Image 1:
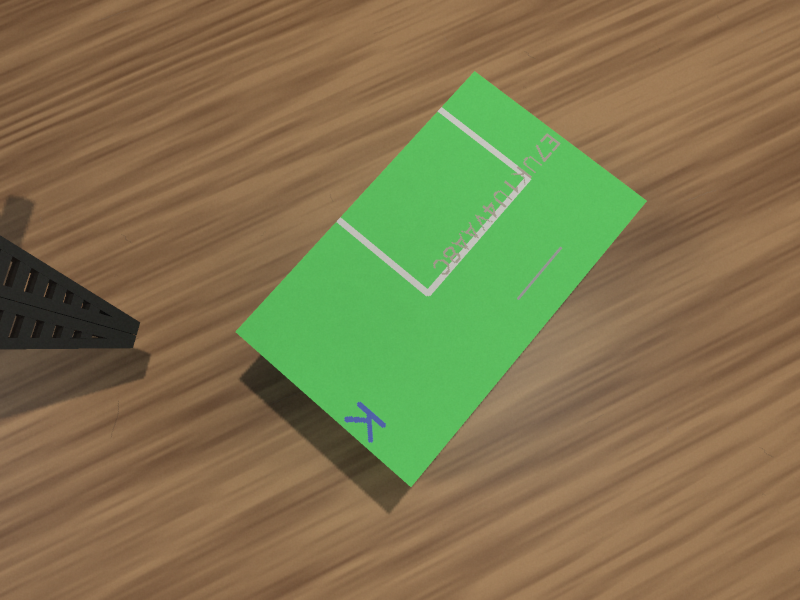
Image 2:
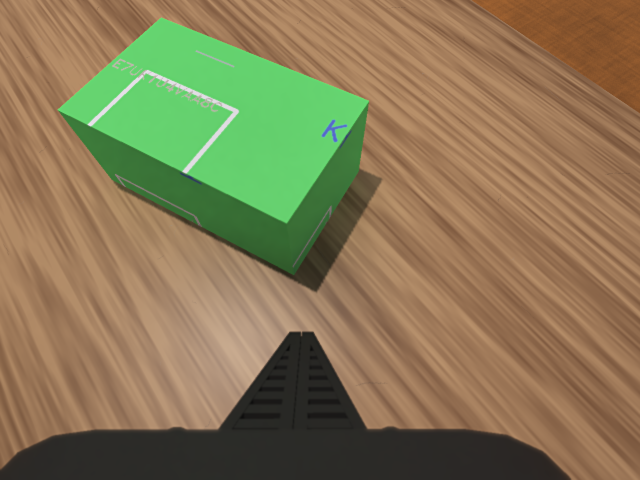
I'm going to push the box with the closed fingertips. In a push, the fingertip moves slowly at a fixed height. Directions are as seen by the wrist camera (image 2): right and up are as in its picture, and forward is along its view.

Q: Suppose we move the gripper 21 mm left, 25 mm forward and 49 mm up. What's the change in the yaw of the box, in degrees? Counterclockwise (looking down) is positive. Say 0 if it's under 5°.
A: 10
